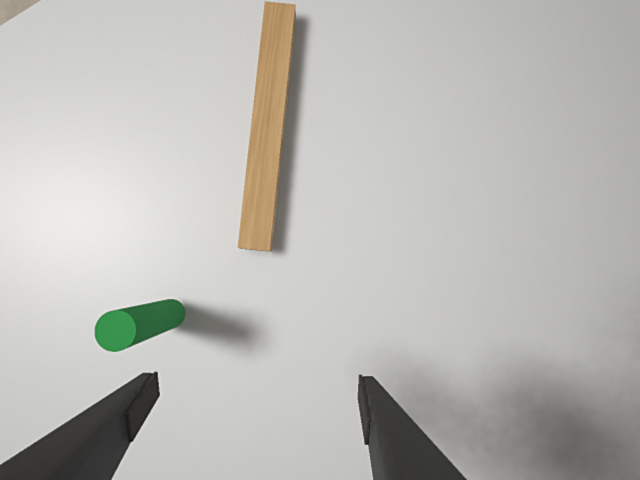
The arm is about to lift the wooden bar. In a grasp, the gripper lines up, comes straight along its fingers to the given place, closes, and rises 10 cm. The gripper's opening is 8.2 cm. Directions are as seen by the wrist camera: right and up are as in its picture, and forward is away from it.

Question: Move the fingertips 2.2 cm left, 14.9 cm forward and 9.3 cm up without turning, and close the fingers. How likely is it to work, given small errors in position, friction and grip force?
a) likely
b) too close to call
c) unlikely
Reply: a

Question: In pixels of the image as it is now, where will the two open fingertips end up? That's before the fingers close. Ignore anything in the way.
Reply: (208, 197) and (311, 199)

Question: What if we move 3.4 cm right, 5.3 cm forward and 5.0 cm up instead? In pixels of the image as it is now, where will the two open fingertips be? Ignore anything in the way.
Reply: (261, 255) and (411, 258)

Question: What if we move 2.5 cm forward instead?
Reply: (181, 364) and (353, 366)

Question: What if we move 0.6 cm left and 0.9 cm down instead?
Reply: (145, 405) and (344, 408)

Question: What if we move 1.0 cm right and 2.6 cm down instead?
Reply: (183, 447) and (381, 449)
